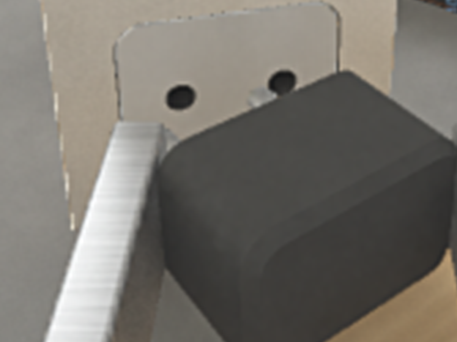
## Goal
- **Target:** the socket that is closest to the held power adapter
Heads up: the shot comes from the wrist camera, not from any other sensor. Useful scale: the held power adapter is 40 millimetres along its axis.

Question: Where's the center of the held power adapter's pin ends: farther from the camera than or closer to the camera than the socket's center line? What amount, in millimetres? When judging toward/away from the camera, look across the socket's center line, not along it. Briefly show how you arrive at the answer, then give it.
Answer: Tip at (209, 116), socket at (232, 90)
Gap along the axis ≈ 12.7 mm
Pushed straight in, it lands at (196, 75)
Its miss has a component of 25.7 px closer to the camera
Scale that way ≈ 4.5 px/mm
Offset = 25.7 / 4.5 = 5.7 mm
=> closer, 5.7 mm
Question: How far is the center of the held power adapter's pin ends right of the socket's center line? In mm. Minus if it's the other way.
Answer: -5.2
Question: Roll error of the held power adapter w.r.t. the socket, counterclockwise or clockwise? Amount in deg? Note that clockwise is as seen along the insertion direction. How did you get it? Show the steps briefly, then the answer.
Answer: Across its tip, its midline runs from (147, 143) to (266, 91)
Matched to the socket, that would run from (147, 142) to (266, 92)
So it's rolled about 1° counterclockwise
=> counterclockwise, 1 degree
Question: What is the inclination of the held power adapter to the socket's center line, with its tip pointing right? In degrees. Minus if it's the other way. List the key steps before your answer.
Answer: Tip at (209, 116)
30 mm back along its center line: (319, 219)
If it were straight, that would be at (248, 244)
The difference has a component of 76.5 px right
At about 7.22 px/mm, that's 76.5 / 7.22 = 10.6 mm
Its tail end leans asin(10.6 / 30) = 21° that way, so its tip points left
=> -21
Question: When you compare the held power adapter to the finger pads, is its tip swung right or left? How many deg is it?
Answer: left, 37 degrees
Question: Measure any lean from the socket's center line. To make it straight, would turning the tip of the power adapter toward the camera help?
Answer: No
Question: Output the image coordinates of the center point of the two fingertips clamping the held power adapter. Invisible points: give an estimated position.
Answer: (309, 174)
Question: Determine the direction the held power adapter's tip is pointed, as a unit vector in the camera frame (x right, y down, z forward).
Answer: [-0.61, -0.36, 0.71]
